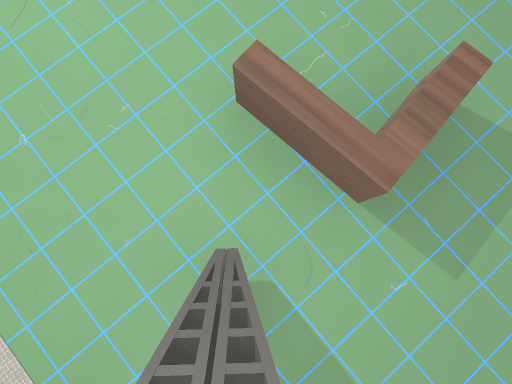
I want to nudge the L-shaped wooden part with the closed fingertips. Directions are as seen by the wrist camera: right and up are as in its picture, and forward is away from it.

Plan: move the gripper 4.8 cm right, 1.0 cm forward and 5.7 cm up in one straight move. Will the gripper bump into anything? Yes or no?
Yes

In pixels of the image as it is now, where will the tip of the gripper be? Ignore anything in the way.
[334, 133]
